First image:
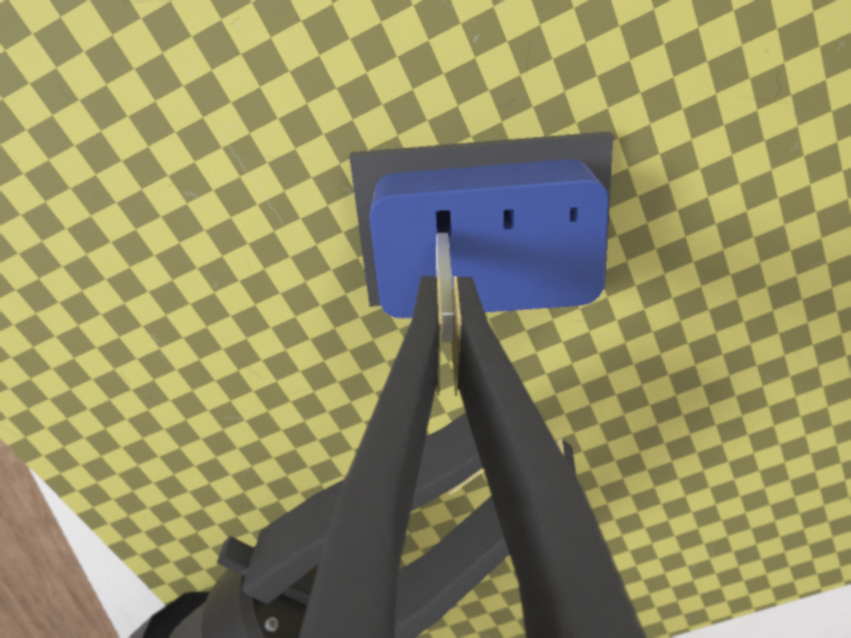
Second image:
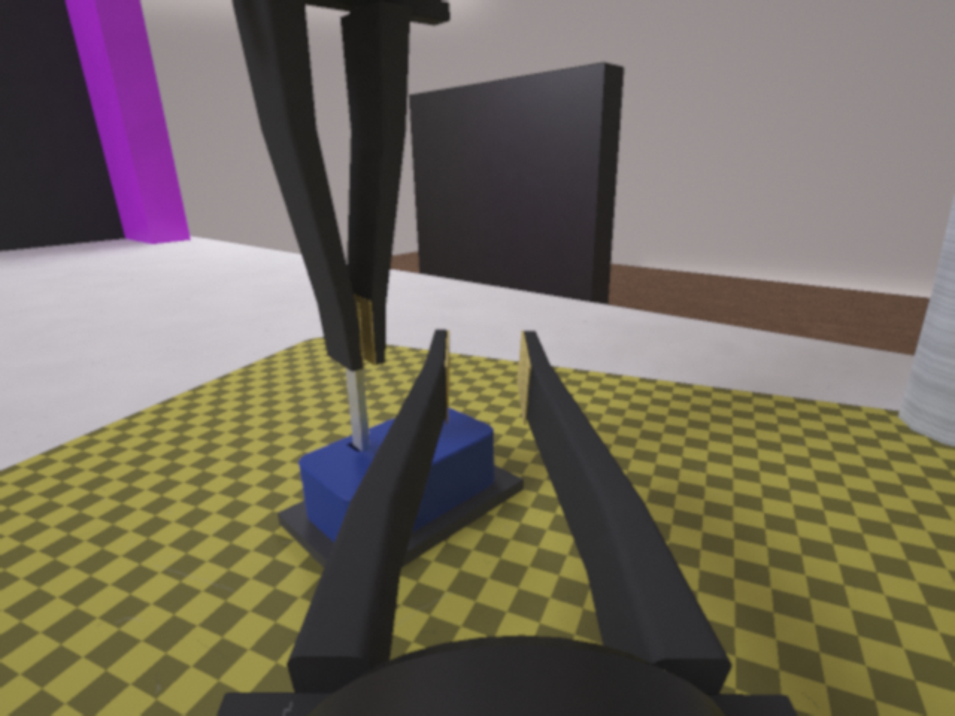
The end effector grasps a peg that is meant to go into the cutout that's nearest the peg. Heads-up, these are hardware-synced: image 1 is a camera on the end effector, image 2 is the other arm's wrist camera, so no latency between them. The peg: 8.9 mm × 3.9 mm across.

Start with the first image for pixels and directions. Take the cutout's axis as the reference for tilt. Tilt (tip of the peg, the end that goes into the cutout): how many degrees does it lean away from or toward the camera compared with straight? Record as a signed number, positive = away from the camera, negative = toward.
-2°
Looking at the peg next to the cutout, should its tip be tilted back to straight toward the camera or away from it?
Its tip should be tilted back away from the camera.
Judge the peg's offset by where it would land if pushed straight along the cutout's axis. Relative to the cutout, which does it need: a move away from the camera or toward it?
toward
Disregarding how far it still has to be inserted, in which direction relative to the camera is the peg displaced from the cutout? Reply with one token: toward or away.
away
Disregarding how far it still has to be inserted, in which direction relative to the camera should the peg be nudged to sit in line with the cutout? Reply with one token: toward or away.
toward
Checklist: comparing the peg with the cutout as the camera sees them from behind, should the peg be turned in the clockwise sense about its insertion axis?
No
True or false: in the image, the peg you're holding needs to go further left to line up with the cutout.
False
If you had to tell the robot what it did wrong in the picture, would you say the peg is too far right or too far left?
I'd say it's too far left.
